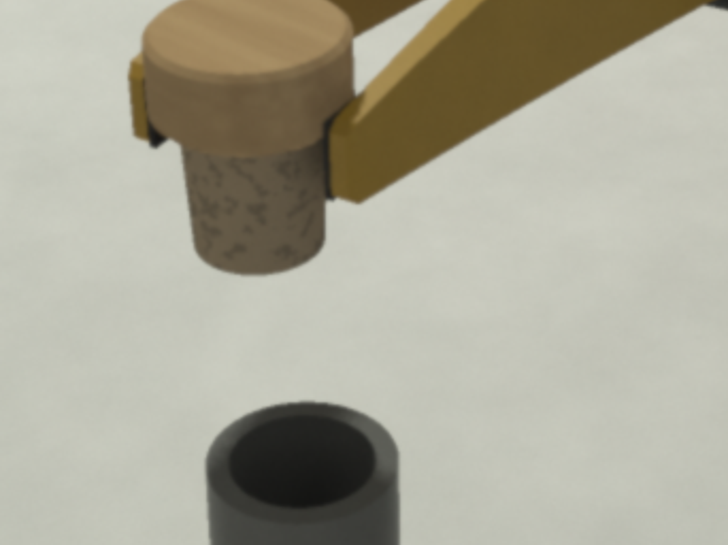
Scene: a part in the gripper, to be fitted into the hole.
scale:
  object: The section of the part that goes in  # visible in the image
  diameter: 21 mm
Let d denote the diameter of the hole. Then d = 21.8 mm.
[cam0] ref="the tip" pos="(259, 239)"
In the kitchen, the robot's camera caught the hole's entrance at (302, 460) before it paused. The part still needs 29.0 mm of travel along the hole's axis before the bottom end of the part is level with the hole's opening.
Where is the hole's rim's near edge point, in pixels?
(304, 508)
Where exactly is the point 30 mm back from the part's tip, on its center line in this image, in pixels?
(249, 58)
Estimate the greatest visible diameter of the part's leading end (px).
132 px
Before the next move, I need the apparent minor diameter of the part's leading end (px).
70 px
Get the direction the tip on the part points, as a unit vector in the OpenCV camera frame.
[0.01, 0.88, 0.48]
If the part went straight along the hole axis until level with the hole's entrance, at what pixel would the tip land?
(266, 399)
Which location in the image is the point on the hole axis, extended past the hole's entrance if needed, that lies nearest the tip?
(297, 296)
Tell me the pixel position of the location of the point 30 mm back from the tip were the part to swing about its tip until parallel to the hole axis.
(252, 57)
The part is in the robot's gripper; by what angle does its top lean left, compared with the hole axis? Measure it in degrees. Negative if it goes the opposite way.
1
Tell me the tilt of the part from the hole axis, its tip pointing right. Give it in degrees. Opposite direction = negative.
1
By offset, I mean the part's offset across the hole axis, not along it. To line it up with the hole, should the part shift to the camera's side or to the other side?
the camera's side
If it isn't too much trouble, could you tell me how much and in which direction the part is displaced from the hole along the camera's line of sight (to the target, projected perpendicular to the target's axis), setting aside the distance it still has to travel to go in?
15 mm away from the camera
